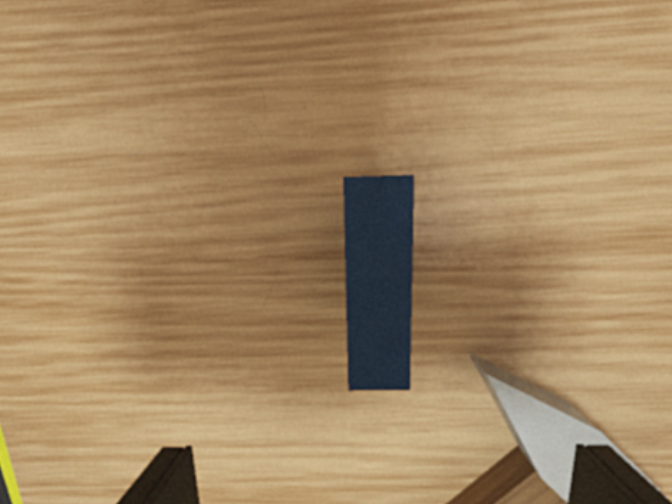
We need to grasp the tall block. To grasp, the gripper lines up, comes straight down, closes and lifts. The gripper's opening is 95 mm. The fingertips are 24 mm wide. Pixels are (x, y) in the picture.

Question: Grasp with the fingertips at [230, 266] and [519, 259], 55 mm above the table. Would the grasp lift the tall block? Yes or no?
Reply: Yes
